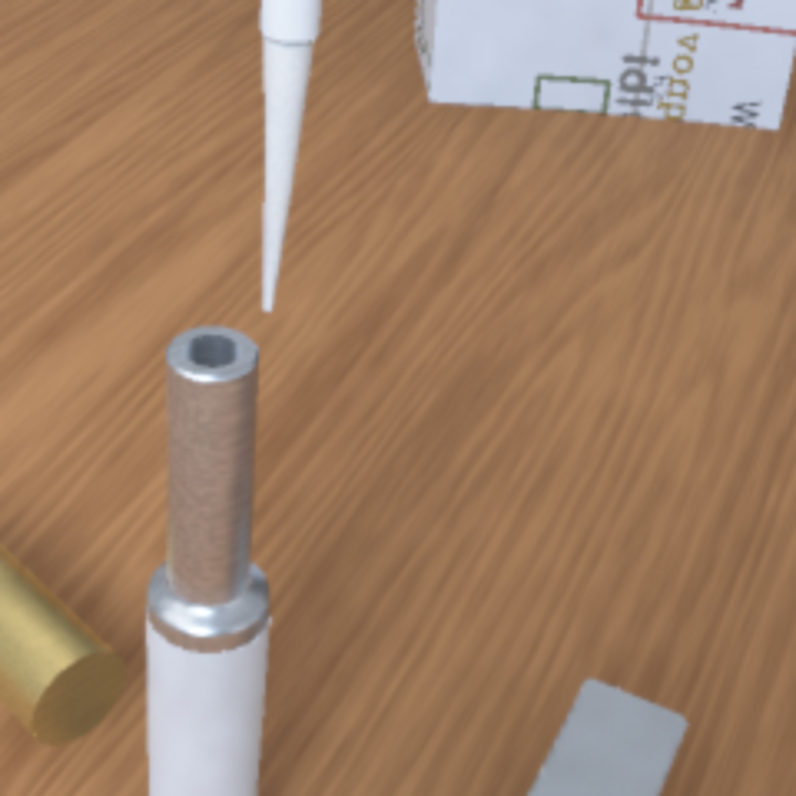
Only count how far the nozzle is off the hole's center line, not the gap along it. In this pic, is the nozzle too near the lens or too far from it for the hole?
Too far
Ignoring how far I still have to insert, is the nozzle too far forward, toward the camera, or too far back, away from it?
It's too far back.
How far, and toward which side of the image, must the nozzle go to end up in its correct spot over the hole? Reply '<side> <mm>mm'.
left 6.6mm
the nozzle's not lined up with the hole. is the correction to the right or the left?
to the left
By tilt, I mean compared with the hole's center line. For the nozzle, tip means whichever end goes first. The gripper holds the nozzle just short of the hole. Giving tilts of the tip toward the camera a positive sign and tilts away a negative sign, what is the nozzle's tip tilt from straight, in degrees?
-2°
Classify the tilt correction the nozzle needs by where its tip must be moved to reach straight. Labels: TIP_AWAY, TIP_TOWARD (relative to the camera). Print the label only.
TIP_TOWARD
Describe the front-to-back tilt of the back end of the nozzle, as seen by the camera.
Leaning toward the camera
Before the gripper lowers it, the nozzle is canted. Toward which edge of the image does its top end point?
Right
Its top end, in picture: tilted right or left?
right
